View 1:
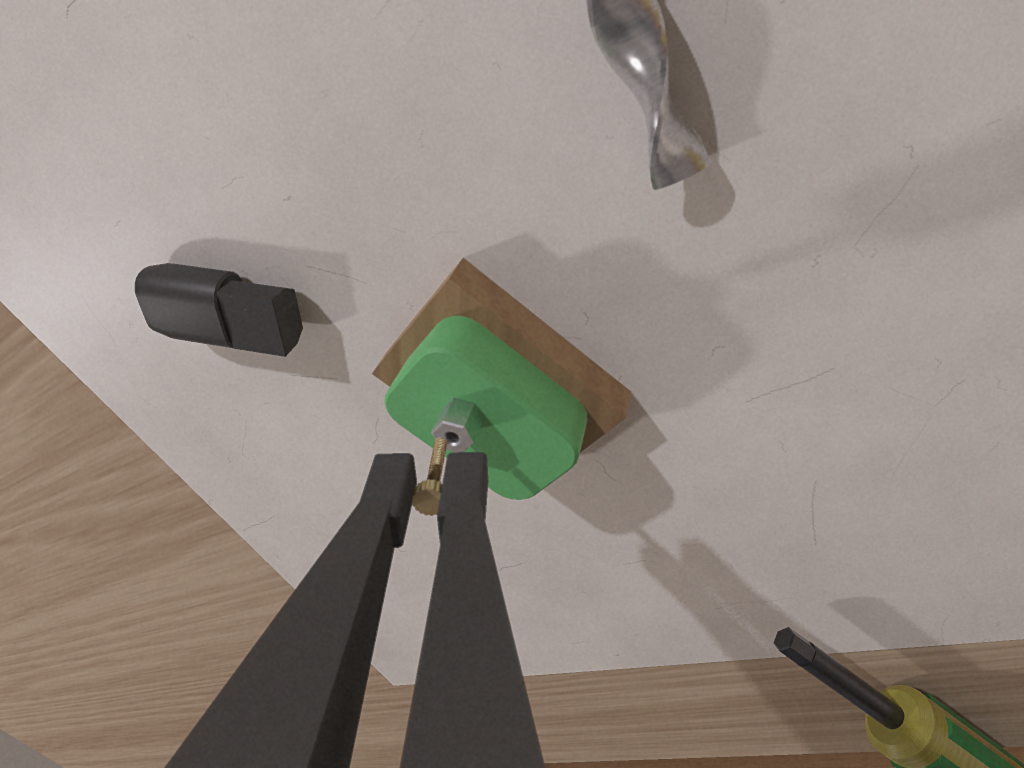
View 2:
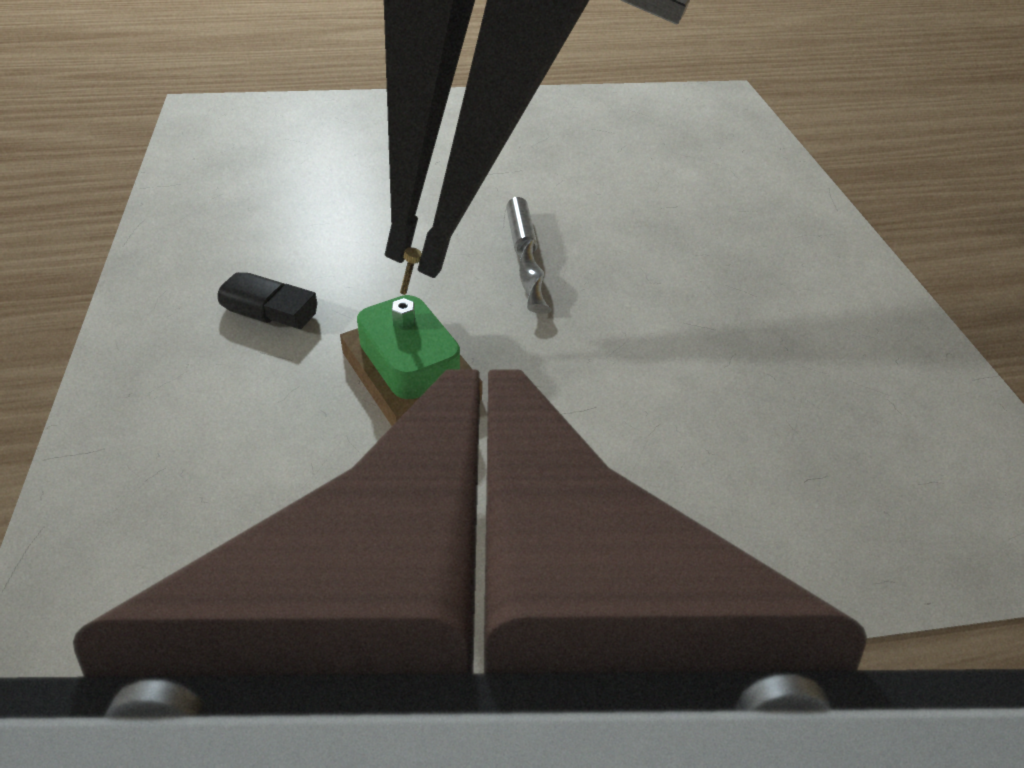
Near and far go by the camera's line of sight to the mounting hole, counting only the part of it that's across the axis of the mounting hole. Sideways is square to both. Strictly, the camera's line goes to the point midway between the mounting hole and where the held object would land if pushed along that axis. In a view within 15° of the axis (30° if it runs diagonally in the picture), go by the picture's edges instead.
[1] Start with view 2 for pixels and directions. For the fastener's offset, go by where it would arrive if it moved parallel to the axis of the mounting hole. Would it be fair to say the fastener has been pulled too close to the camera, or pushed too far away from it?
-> pushed
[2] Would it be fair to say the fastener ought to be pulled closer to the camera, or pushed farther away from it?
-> pulled
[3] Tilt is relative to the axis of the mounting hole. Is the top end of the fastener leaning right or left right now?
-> Right
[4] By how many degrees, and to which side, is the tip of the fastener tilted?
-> 15° to the left
